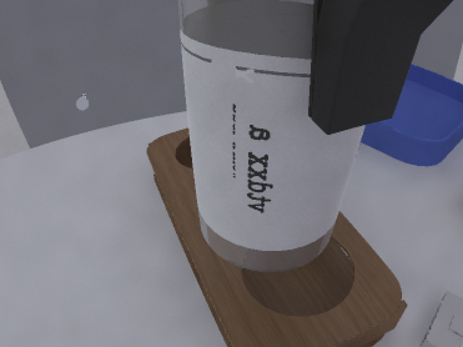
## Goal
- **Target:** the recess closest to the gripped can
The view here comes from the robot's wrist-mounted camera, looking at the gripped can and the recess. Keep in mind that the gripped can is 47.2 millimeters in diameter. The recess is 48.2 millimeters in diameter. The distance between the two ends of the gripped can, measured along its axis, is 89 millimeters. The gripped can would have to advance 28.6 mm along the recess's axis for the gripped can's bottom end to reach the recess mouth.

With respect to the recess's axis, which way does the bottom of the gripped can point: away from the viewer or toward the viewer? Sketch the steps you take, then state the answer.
If it were straight, the gripped can would be seen about 46° from end-on
It's seen about 42° from end-on
Its tail end leans 46 - 42 = 4° toward the viewer, so its bottom points away from the viewer
So: Away
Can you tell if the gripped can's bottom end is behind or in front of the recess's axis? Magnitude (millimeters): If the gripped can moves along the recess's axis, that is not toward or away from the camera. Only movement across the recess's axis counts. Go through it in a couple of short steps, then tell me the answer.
Bottom at (266, 220), recess at (298, 267)
Gap along the axis ≈ 28.6 mm
Pushed straight in, it lands at (267, 269)
Its miss has a component of 3.0 px toward the viewer
Scale that way ≈ 1.86 px/mm
Offset = 3.0 / 1.86 = 1.6 mm
So: 1.6 mm in front
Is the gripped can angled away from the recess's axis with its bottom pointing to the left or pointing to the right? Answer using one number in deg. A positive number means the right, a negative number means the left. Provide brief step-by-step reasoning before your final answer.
Bottom at (266, 220)
50 mm back along its center line: (278, 96)
If it were straight, that would be at (262, 89)
The difference has a component of 16.1 px to the right
At about 3.8 px/mm, that's 16.1 / 3.8 = 4.2 mm
Its tail end leans asin(4.2 / 50) = 5° that way, so its bottom points to the left
So: -5
